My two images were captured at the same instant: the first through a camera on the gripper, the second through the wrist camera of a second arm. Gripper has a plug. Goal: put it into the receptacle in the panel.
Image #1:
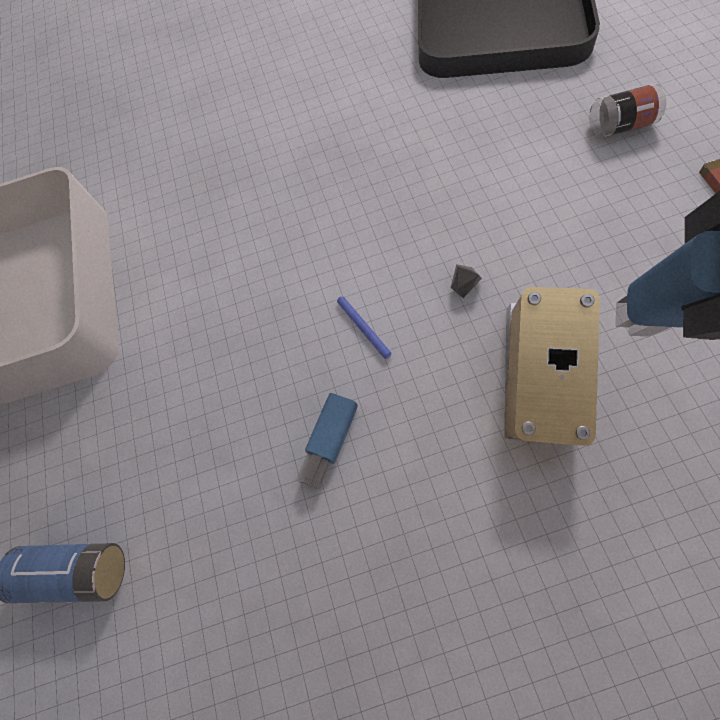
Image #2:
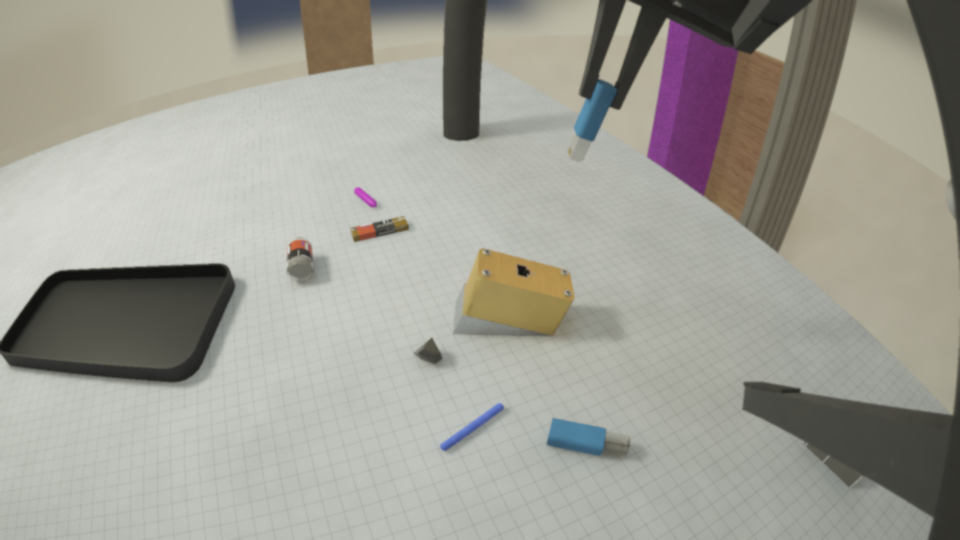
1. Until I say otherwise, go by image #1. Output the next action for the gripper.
It's lined up and straight, so push it straight in.
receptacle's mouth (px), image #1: (562, 357)
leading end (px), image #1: (638, 315)
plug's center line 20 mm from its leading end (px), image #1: (671, 298)
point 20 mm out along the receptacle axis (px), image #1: (574, 351)
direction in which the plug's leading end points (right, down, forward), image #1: [0.16, 0.11, 0.98]
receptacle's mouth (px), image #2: (522, 270)
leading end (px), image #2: (573, 156)
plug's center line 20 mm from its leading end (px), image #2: (586, 127)
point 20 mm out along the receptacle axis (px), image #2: (532, 248)
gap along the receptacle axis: 90 mm
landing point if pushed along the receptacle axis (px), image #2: (522, 270)
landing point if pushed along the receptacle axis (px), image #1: (562, 357)
